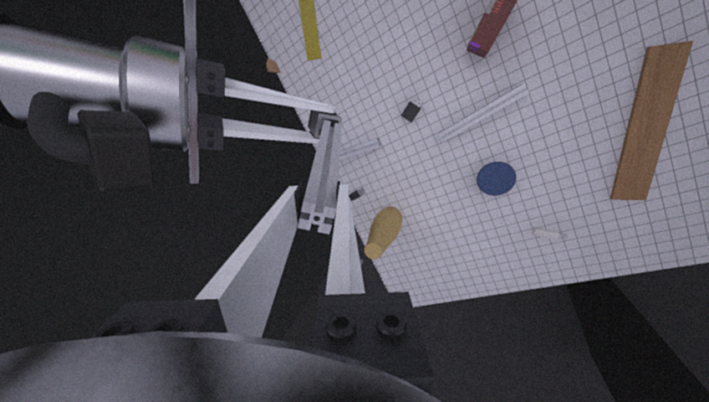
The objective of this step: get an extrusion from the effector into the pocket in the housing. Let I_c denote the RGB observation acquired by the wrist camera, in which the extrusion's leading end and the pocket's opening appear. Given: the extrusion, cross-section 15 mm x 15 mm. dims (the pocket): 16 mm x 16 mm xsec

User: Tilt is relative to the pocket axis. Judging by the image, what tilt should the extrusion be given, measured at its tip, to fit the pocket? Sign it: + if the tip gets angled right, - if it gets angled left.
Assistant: -20.1°
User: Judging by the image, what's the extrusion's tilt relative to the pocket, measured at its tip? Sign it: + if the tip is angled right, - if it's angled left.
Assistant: 20.1°
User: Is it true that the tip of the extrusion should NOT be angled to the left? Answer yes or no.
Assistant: no
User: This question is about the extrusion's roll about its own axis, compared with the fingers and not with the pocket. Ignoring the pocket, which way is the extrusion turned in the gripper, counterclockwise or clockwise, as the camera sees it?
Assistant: It's turned clockwise in the gripper.
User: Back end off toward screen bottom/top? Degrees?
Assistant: Toward screen top, 2.6°
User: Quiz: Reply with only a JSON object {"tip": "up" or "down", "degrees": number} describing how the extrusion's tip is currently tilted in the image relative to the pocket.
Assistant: {"tip": "down", "degrees": 2.6}
